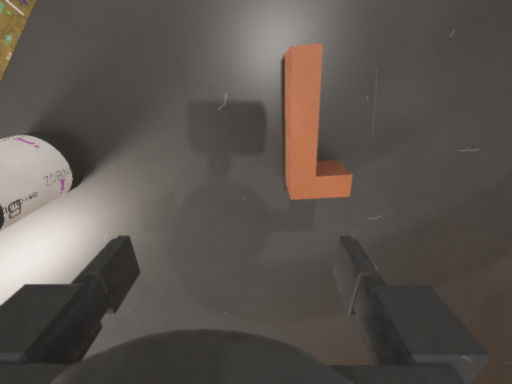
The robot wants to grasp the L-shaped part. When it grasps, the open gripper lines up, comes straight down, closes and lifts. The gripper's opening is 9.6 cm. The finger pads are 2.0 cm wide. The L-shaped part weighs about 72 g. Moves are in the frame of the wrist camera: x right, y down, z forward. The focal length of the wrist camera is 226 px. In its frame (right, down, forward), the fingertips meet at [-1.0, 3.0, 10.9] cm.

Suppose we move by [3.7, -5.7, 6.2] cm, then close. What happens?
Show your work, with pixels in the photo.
Open fingertips: [227, 156] and [355, 156]
Their height above the table: 2.5 cm
Way in: clear.
The fingers overlap it by 1.0 cm from their tips.
Width at the pads: 1.8 cm
Once gripped, the pads press on it head-on.
Weight: about 72 g
Center of mass: [306, 139], 1.2 cm horizontally from the middle of where it's gripped
The pads can hold that.
Answer: It's held firmly, and lifts cleanly.
